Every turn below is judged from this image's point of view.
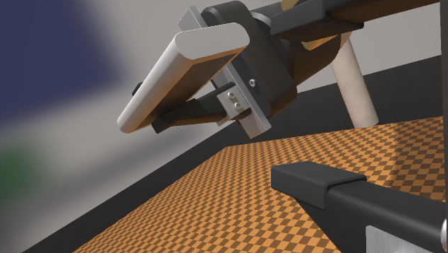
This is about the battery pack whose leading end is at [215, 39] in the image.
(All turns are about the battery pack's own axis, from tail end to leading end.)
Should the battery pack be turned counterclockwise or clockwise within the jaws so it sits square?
counterclockwise
